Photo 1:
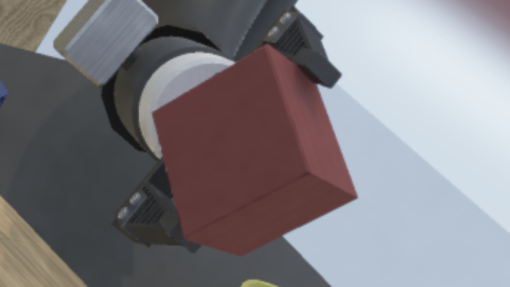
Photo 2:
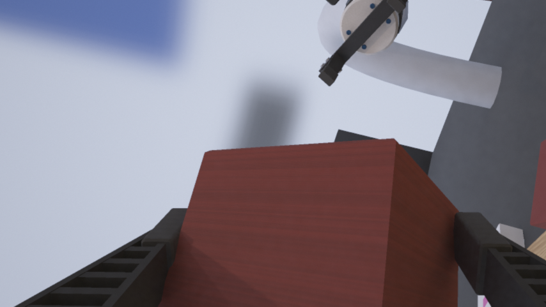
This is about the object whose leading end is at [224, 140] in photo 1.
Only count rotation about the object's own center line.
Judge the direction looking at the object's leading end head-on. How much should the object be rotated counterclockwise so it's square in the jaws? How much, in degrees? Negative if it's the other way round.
+30
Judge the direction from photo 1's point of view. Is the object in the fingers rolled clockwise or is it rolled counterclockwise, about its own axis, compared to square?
Clockwise
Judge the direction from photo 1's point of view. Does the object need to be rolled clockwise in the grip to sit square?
No
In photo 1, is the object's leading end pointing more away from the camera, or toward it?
Toward
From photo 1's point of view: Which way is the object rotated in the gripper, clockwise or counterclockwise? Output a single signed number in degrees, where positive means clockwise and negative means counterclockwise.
+30
